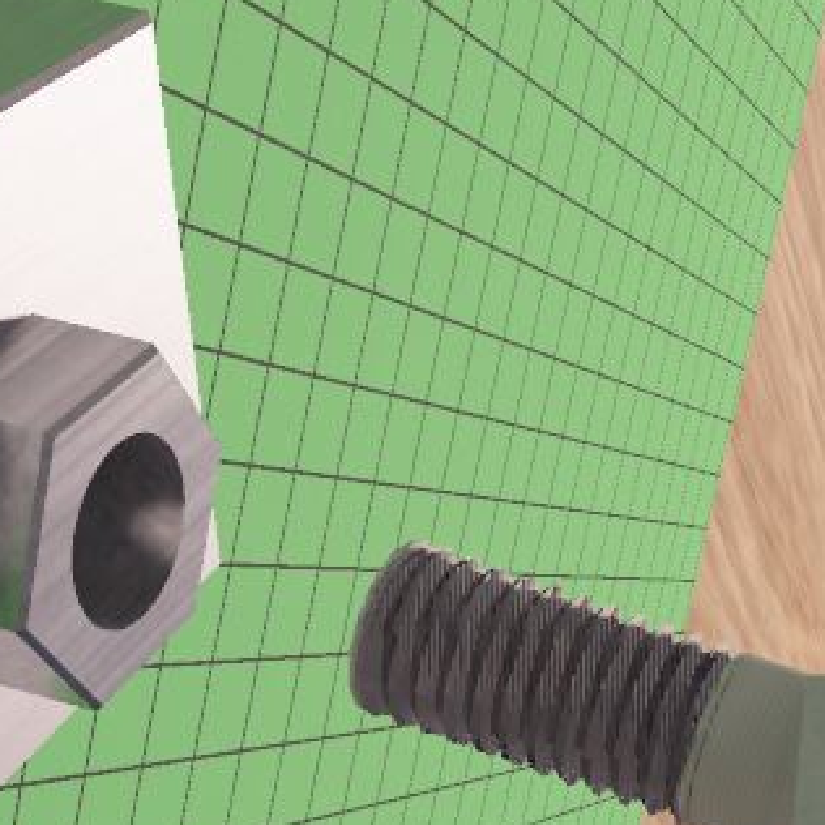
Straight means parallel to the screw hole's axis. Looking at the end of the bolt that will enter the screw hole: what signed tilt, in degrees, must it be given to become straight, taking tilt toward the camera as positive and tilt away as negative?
-2°

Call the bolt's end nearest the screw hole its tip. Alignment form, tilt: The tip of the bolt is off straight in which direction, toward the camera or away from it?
The tip is off straight by 2° toward the camera.

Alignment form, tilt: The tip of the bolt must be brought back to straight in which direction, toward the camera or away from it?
The tip must be brought back 2° away from the camera.

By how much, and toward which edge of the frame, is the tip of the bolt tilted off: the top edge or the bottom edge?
4° toward the top edge

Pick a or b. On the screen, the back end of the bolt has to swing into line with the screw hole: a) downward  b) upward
b

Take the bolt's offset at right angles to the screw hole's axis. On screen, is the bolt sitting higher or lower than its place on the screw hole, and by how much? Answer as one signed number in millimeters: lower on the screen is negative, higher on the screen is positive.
-1 mm

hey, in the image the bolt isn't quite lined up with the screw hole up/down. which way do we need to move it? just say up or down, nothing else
up

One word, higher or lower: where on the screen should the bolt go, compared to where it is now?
higher

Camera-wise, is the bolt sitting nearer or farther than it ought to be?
nearer

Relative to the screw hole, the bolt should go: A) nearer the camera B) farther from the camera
B

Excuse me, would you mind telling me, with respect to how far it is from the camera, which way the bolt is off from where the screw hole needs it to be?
Too near the camera
